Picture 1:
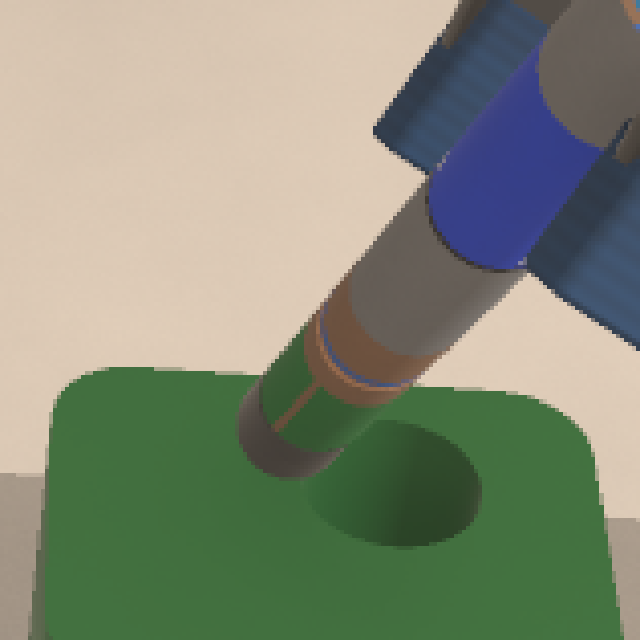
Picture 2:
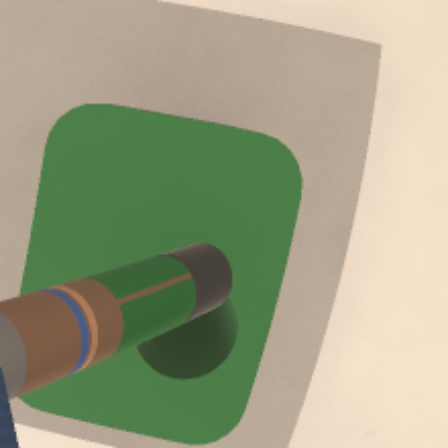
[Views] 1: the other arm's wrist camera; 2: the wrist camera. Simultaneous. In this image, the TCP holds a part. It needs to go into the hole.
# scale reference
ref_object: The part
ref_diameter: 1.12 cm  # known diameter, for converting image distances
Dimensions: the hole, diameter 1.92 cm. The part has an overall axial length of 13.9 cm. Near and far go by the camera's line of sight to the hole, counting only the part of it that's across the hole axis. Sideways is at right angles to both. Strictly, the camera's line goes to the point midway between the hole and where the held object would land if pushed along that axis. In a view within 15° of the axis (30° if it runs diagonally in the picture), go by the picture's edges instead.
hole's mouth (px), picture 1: [390, 481]
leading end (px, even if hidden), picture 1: [287, 429]
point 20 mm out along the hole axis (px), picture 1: [419, 342]
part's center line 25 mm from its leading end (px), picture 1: [342, 370]
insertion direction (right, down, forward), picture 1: [0.02, 0.74, 0.67]
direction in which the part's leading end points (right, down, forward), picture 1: [-0.01, 0.26, 0.97]
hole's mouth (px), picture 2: [186, 329]
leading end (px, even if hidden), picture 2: [205, 275]
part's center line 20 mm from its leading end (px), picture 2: [142, 300]
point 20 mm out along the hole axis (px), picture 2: [192, 368]
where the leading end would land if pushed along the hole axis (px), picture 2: [202, 266]
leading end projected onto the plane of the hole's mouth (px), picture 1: [279, 472]
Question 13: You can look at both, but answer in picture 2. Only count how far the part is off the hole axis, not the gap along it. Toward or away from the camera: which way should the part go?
Away from the camera
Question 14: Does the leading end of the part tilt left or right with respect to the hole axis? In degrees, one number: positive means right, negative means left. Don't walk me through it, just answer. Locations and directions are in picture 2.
31
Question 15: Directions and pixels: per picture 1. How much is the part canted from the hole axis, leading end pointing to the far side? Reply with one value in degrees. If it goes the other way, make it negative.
31
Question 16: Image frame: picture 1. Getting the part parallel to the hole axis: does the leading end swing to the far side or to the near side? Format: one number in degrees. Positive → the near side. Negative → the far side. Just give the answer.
31
